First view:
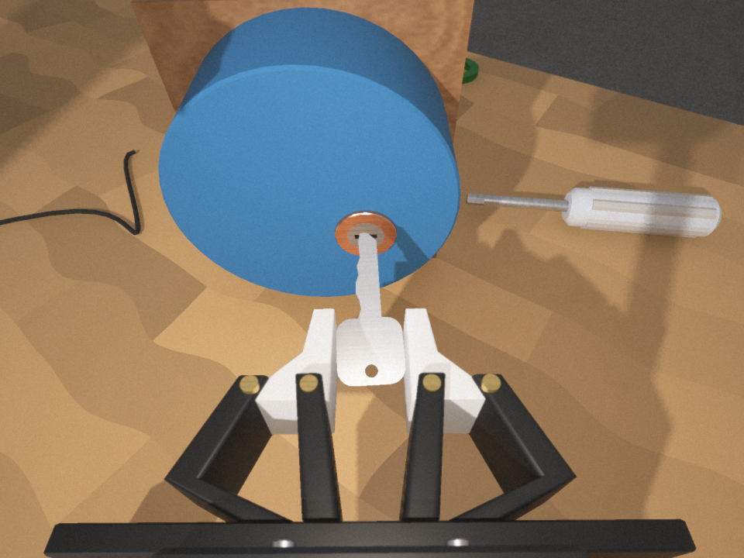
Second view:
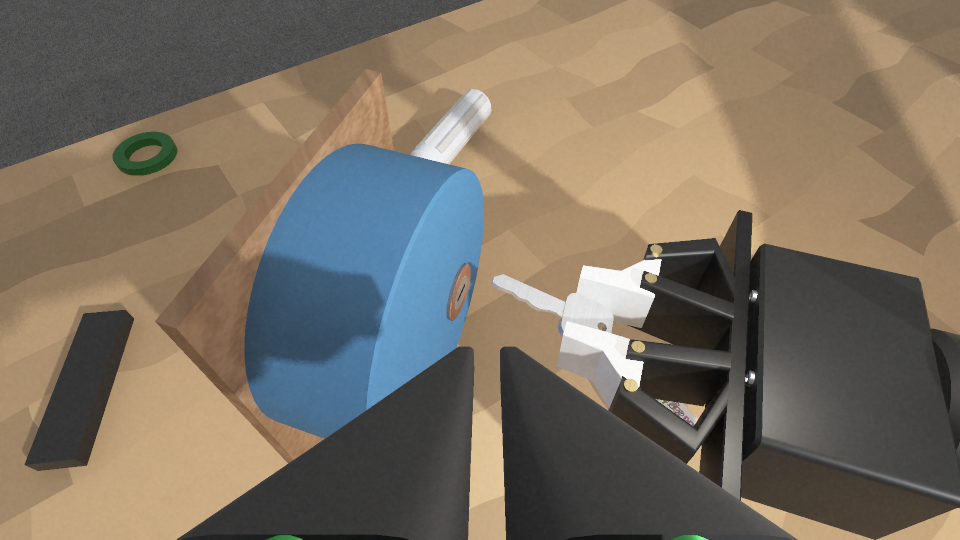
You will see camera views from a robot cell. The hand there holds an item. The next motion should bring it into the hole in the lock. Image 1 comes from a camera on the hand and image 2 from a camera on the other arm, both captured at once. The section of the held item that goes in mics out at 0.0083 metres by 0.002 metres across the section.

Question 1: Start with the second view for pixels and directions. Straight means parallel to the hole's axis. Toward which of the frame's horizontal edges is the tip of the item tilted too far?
Toward the top edge

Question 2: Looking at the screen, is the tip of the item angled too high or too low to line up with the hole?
Too high

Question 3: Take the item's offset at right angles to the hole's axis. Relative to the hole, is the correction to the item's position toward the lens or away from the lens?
Away from the lens

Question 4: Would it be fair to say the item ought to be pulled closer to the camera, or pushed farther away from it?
pushed

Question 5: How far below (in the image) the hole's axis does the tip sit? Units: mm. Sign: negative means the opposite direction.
-7.9

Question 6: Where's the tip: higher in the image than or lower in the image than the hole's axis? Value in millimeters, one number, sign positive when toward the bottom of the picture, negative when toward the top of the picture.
-7.9

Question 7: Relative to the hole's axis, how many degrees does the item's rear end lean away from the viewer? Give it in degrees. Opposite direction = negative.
17

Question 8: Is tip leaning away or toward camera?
toward
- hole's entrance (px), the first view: (365, 236)
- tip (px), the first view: (363, 234)
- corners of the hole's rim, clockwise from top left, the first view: (354, 234), (376, 234), (376, 238), (354, 238)
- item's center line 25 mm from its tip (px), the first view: (367, 304)
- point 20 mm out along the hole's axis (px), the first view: (365, 276)
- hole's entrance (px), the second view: (461, 292)
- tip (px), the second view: (492, 280)
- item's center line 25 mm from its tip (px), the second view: (551, 306)
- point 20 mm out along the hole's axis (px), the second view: (508, 306)
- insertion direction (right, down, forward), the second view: [-0.95, -0.26, 0.18]
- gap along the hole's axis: 13.2 mm
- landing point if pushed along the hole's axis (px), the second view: (459, 271)
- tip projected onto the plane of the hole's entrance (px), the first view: (363, 207)

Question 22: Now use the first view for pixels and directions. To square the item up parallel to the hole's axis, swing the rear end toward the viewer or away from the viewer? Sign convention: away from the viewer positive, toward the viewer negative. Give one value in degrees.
-19

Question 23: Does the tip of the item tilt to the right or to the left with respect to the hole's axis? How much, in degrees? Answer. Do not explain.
3° left
